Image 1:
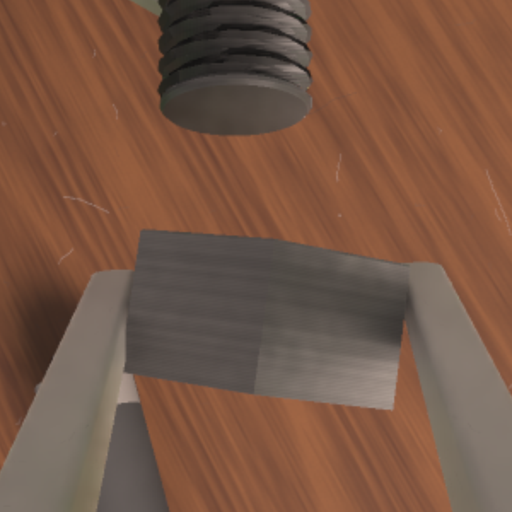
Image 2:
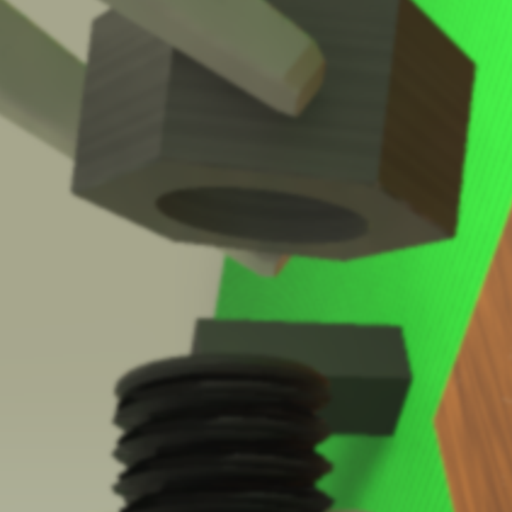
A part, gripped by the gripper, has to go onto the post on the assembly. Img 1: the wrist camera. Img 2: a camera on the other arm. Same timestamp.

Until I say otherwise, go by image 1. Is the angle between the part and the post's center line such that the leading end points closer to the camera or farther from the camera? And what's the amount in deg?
7.9° closer
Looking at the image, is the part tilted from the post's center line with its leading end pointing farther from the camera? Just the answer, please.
No
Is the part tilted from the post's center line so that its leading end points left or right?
Right
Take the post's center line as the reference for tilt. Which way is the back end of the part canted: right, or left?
It's canted left.
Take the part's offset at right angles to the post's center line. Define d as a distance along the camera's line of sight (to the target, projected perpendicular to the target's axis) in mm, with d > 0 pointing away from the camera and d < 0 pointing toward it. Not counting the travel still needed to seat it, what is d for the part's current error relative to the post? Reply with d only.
4.1
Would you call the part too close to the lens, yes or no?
No
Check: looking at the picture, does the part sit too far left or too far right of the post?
Too far right
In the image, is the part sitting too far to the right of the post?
Yes
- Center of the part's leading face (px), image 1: x=275, y=253
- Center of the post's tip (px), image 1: x=235, y=112
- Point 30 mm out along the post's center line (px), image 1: x=237, y=348
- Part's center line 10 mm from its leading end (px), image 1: x=264, y=332
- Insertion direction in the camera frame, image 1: [-0.01, -0.97, 0.23]
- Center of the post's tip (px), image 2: x=221, y=382
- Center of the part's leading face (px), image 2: x=262, y=217
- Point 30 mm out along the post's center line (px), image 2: x=216, y=72
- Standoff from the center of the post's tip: 17.5 mm
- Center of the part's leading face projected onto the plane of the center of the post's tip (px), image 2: x=265, y=395
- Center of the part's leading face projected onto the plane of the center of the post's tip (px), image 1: x=273, y=122
